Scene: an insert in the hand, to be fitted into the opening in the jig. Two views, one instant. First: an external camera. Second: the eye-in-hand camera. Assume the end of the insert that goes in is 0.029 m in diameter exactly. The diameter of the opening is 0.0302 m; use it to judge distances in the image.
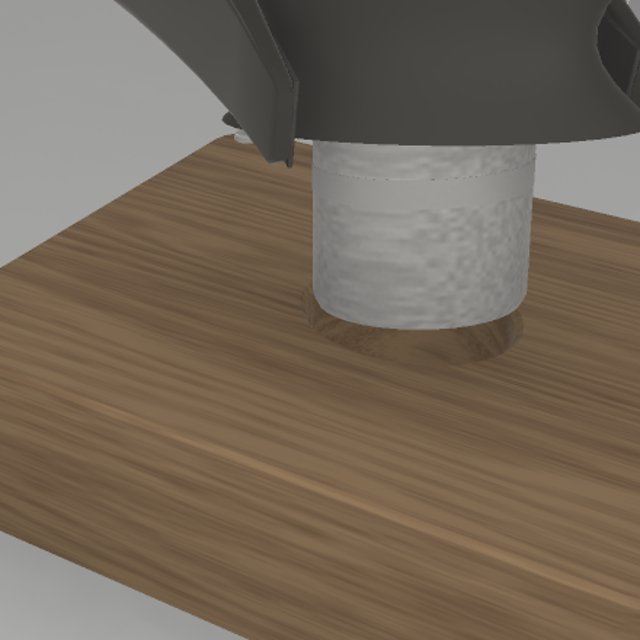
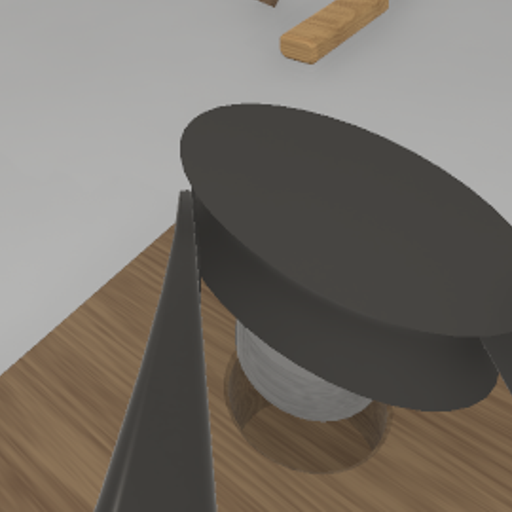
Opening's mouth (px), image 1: (410, 311)
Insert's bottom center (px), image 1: (417, 298)
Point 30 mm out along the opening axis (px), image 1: (444, 112)
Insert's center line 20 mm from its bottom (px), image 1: (421, 156)
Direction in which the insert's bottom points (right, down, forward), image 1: [0.08, 0.92, 0.39]
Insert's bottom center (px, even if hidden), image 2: (307, 347)
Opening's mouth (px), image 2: (305, 389)
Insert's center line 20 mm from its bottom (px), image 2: (318, 291)
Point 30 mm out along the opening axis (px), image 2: (305, 277)
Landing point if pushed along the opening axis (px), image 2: (307, 364)
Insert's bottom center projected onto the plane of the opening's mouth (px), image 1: (412, 329)
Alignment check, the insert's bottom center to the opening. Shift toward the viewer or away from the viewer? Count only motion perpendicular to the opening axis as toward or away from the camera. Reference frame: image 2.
Toward
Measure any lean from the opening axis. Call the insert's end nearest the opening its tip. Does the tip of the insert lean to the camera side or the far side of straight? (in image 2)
It leans to the far side, by 10°.
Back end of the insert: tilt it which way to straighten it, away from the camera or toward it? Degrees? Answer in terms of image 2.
Away from the camera, 10°
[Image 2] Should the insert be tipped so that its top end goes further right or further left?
left
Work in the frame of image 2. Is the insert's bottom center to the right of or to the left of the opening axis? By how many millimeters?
0.4 mm right
